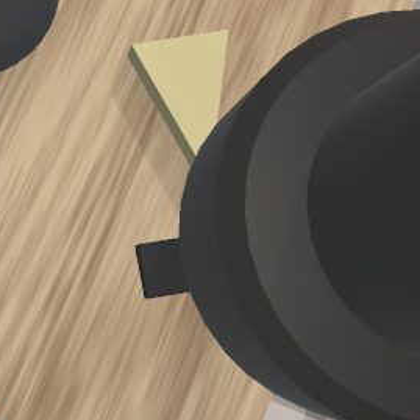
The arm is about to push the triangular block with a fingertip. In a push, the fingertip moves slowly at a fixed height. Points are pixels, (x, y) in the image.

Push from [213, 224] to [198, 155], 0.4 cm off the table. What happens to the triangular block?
It slides along with almost no turn.
